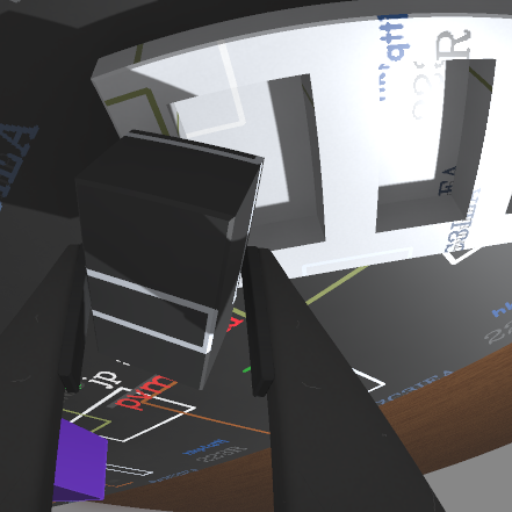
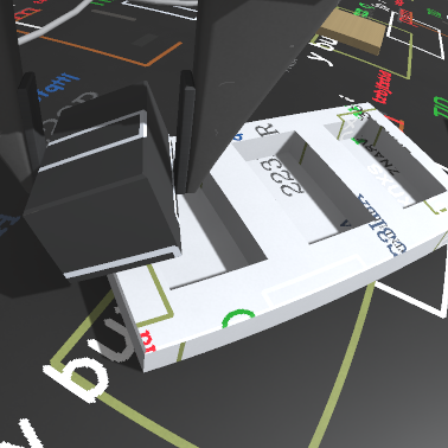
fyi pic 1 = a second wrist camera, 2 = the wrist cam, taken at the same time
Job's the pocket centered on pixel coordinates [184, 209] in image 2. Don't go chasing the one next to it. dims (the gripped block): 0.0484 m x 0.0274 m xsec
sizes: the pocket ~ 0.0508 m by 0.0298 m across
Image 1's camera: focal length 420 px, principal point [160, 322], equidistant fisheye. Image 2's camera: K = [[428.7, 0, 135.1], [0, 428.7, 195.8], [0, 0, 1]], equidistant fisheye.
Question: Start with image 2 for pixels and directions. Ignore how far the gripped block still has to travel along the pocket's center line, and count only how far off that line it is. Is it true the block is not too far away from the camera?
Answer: Yes
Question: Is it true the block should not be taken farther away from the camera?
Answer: No
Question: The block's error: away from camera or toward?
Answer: Toward the camera.
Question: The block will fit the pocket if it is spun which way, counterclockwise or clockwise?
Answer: counterclockwise
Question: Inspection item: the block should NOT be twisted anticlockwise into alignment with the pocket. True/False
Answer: False
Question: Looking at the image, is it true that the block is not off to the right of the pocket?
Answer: Yes
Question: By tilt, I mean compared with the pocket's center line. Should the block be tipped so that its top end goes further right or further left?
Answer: right
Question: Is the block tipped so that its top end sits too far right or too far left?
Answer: left
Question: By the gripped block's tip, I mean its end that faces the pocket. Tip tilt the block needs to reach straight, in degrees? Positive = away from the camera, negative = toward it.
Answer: +6°
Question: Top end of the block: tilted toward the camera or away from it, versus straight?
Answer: Away
